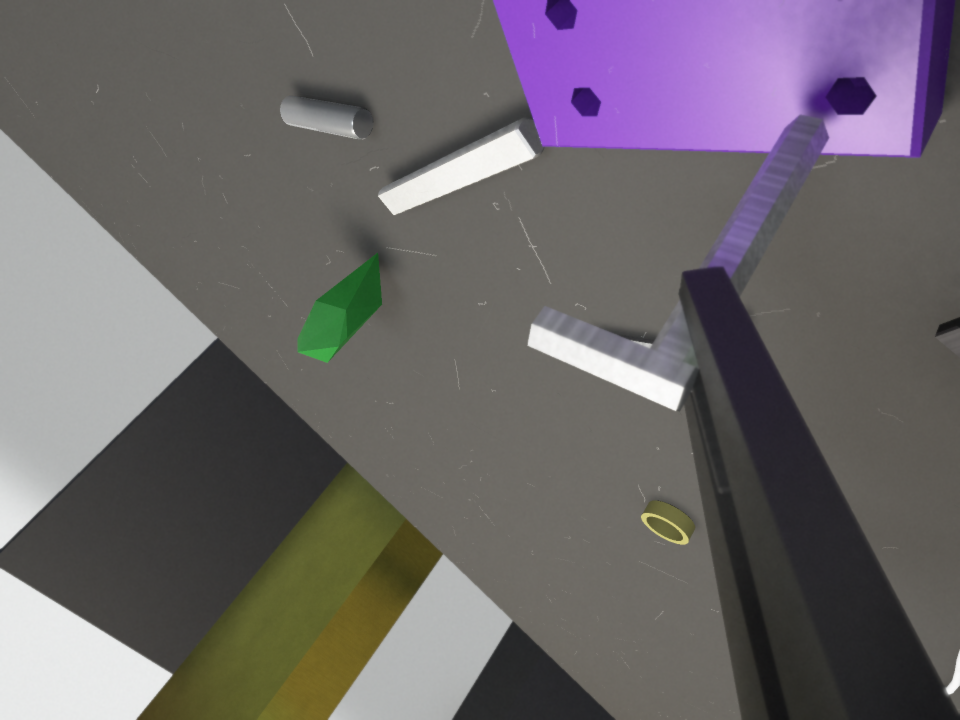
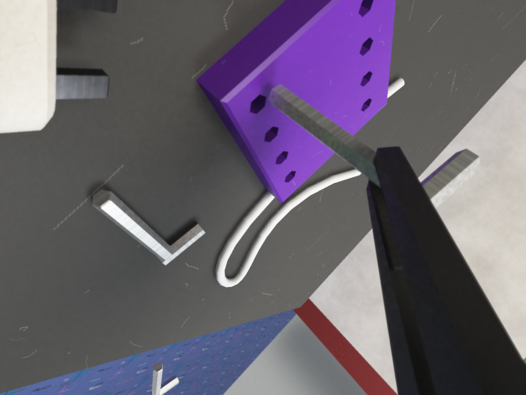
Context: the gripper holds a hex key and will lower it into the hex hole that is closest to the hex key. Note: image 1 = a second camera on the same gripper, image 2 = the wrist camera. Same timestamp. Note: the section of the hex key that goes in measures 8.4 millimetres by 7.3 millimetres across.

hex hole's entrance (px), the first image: (850, 96)
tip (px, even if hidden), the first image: (807, 131)
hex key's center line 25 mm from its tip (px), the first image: (757, 215)
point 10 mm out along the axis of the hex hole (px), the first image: (832, 127)
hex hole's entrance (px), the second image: (258, 104)
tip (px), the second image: (275, 93)
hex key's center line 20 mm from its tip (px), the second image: (313, 121)
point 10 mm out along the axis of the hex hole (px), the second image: (275, 118)
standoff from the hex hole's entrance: 5 mm
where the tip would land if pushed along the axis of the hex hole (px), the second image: (266, 87)
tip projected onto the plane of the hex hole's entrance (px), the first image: (816, 116)
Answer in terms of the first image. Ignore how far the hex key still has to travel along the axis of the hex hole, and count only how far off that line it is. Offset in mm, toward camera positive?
-6 mm
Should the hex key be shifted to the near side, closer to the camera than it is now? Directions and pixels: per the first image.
Yes
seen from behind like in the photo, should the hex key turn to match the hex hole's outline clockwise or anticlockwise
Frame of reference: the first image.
anticlockwise
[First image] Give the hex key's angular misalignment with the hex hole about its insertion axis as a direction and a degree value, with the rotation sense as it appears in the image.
clockwise 15 deg
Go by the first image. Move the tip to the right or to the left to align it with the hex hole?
right
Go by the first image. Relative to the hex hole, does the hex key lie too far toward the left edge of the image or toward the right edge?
It lies too far toward the left edge.
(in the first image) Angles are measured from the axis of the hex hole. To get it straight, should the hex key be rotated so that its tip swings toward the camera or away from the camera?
Away from the camera
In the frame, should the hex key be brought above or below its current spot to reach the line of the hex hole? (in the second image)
Below
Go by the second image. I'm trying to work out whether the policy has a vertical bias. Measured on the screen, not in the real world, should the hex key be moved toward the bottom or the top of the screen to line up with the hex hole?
Bottom
